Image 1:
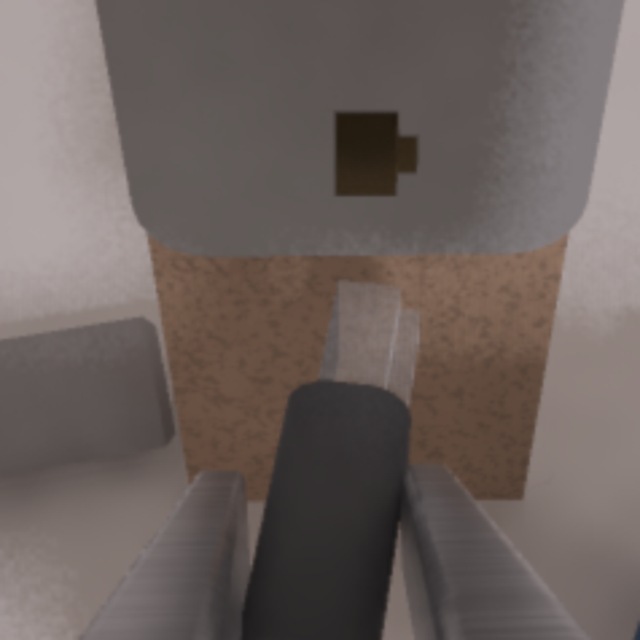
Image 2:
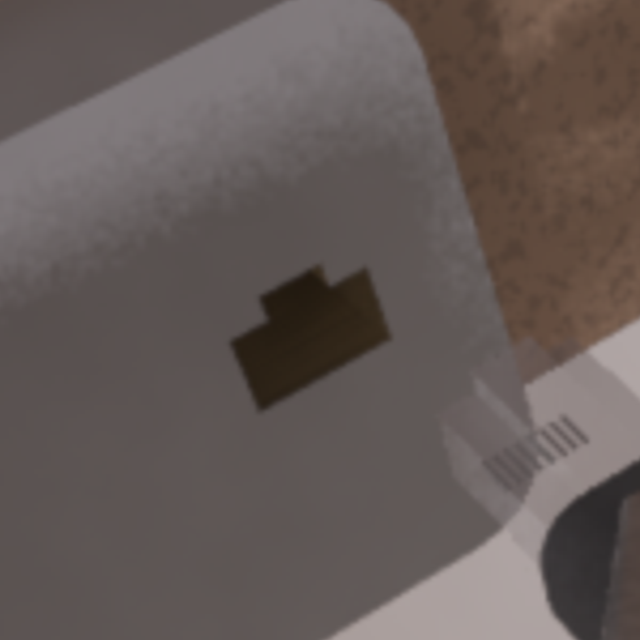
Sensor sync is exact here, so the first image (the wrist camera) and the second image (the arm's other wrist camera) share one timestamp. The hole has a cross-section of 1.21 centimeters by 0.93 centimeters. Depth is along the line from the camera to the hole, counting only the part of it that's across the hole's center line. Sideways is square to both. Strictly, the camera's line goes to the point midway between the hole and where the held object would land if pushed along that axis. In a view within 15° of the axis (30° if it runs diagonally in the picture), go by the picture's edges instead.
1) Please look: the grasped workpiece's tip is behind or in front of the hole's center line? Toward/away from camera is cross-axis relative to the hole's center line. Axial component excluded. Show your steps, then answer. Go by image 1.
Image 1: leading end at (369, 319), hole at (366, 155)
Image 2: leading end at (511, 404), hole at (312, 340)
Let g be the gap along the axis, d the offset away from image 1's camera, and s the offset to the right in image 1
s ≈ 0.0 mm
In image 1 it looks 17.2 mm out along the axis: 0.66 g + 0.76 d = 17.2
In image 2 it looks -6.3 mm across the axis (down is positive): -0.94 d - 0.35 s = -6.3
Solving: g = 18.3 mm, d = 6.7 mm
Answer: behind

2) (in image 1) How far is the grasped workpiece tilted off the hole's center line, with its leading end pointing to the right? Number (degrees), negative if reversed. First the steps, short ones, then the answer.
Leading end at (369, 319)
30 mm back along its center line: (327, 550)
If it were straight, that would be at (373, 552)
The difference has a component of 45.7 px to the left
At about 10.41 px/mm, that's 45.7 / 10.41 = 4.4 mm
Its back end leans asin(4.4 / 30) = 8° that way, so its leading end points to the right
Answer: +8
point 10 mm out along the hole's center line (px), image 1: (367, 218)
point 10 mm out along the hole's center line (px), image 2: (376, 398)
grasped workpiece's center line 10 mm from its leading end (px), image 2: (590, 483)
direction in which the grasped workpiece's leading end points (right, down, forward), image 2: [-0.61, -0.62, 0.50]
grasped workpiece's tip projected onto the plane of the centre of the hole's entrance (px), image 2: (386, 297)
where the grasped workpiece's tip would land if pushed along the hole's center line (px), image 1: (367, 200)

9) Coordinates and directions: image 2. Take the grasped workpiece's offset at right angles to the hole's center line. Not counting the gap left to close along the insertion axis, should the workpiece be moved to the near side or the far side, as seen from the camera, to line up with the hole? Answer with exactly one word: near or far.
near

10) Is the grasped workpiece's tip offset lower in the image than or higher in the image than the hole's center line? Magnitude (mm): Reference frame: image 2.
higher, 6.2 mm

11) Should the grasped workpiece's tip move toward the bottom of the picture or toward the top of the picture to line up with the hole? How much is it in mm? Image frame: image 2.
down, 6.2 mm
